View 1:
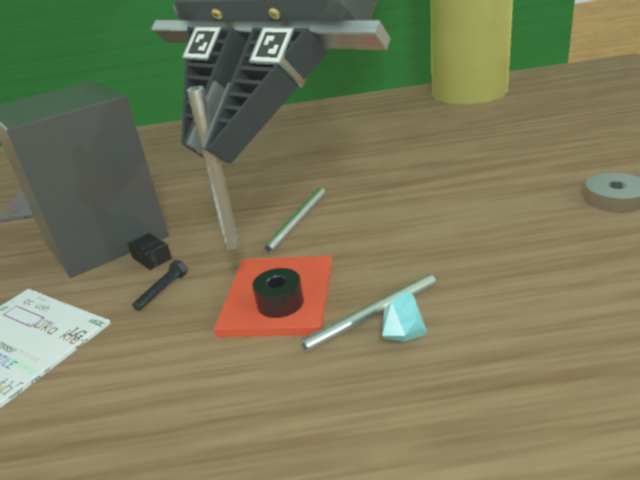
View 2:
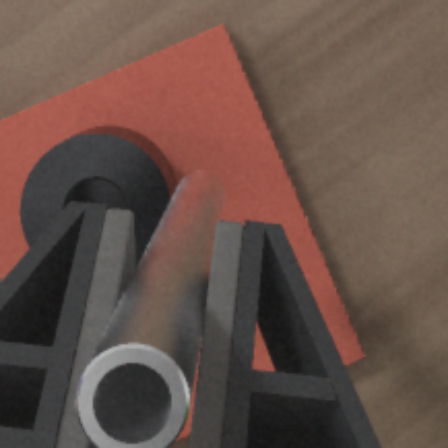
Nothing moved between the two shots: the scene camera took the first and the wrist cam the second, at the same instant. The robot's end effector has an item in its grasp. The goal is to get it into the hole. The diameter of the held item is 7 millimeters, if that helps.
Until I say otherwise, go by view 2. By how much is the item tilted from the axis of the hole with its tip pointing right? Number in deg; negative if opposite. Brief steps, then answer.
Tip at (201, 195)
50 mm back along its center line: (170, 289)
If it were straight, that would be at (170, 289)
The difference has a component of 0.1 px left
At about 11.46 px/mm, that's 0.1 / 11.46 = 0.0 mm
Its tail end leans asin(0.0 / 50) = 0° that way
Answer: 0
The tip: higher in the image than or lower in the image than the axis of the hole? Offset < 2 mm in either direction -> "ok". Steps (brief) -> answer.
Tip at (201, 195), hole at (95, 209)
Gap along the axis ≈ 20.5 mm
Pushed straight in, it lands at (208, 174)
Its miss has a component of 35.5 px up in the image
Scale that way ≈ 6.41 px/mm
Offset = 35.5 / 6.41 = 5.5 mm
Answer: higher
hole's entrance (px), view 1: (276, 281)
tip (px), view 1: (232, 245)
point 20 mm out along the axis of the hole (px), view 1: (269, 247)
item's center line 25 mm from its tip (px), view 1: (221, 199)
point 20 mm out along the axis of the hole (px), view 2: (72, 235)
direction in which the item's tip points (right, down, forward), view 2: [0.00, 0.06, 1.00]
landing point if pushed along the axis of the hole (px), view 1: (240, 280)
